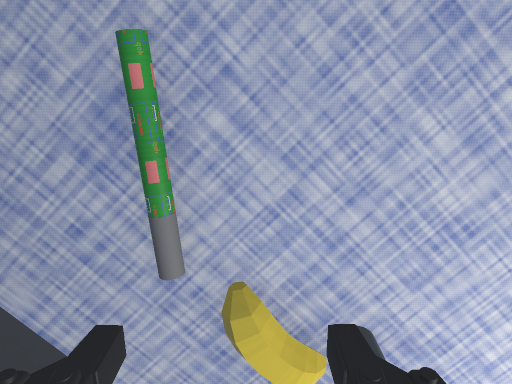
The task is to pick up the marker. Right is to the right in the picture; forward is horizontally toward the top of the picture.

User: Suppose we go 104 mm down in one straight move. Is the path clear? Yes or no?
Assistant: No
